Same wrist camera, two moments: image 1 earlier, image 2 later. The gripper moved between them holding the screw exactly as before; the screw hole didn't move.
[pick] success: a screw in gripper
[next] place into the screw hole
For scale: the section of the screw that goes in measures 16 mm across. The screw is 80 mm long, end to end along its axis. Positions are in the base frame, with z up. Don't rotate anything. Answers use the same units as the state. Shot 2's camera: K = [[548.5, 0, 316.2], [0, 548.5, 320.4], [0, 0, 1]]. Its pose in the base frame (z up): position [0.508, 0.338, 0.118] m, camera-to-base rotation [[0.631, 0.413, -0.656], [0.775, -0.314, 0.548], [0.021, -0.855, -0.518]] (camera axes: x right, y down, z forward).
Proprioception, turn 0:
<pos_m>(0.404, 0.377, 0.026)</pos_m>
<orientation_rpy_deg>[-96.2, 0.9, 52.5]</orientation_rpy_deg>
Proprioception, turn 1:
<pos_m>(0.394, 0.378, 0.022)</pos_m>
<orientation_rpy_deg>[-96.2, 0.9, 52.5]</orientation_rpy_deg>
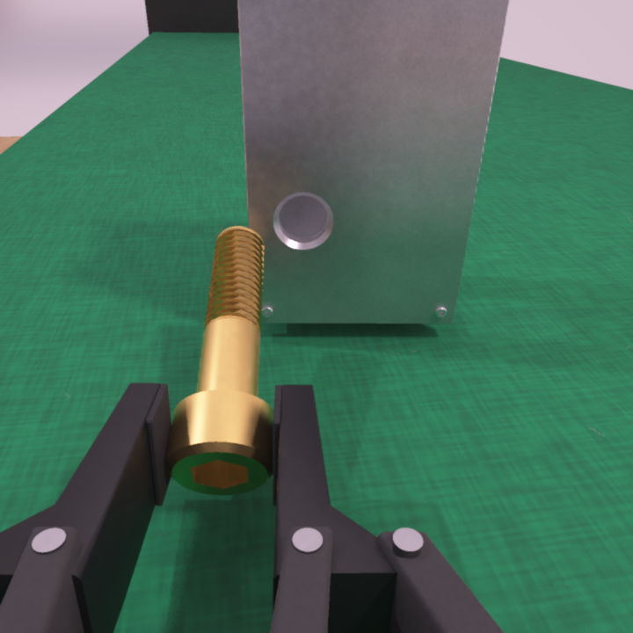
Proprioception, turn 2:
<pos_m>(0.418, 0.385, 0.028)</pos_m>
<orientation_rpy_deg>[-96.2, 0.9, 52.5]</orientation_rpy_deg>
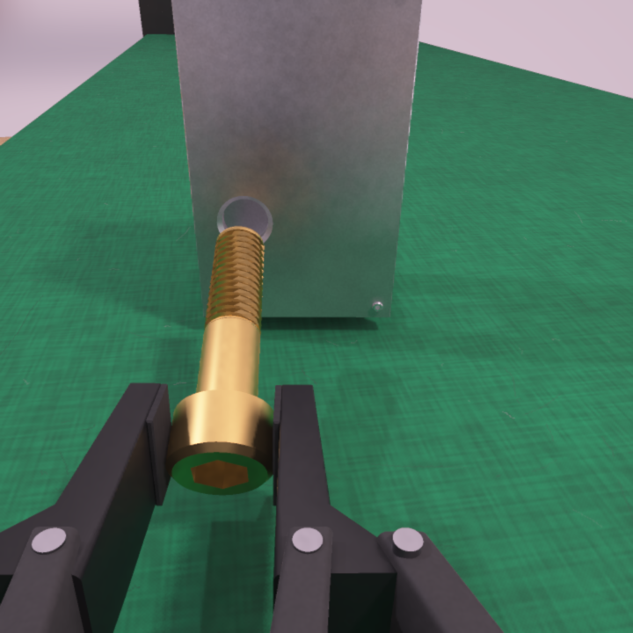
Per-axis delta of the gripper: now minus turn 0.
(0.014, 0.008, 0.002)
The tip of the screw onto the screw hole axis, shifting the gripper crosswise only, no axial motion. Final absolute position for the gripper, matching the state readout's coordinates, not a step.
(0.418, 0.385, 0.028)
